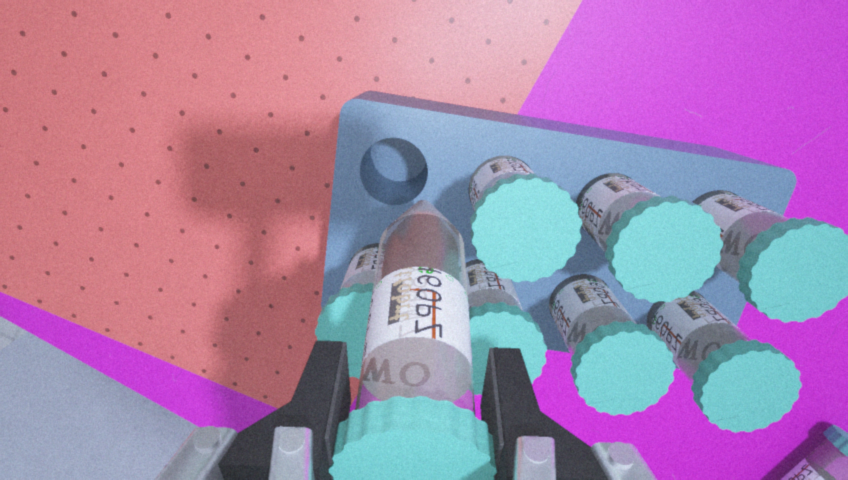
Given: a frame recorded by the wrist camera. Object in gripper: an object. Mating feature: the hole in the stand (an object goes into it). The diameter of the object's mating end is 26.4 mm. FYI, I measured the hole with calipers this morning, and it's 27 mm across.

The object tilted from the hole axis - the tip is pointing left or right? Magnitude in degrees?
1° right

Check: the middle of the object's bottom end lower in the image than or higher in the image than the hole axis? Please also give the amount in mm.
6.4 mm lower

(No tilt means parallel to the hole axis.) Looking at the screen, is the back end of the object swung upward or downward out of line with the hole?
downward

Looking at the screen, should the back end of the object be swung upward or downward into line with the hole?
upward

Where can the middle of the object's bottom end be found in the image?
[423, 207]

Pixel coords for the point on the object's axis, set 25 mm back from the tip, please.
[421, 251]

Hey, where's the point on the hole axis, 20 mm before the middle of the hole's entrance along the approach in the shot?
[390, 183]

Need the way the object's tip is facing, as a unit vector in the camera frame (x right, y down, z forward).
[0.02, -0.61, 0.79]

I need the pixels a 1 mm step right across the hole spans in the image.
2.5

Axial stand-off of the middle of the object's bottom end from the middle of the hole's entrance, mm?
Can't tell exactly from nearly end-on: about 16 to 38 mm. A look from the side would settle it.

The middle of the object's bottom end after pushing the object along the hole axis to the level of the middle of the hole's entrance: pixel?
[423, 188]

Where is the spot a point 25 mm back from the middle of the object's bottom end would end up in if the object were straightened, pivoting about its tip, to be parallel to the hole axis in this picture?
[422, 230]
